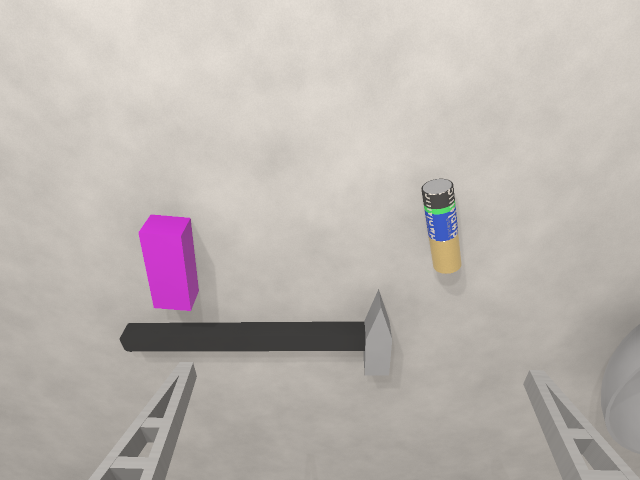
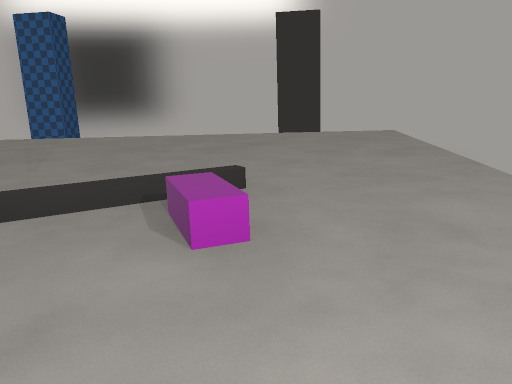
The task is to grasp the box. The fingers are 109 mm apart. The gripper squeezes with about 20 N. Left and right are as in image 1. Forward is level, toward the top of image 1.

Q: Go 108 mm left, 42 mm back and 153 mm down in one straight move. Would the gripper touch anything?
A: No.
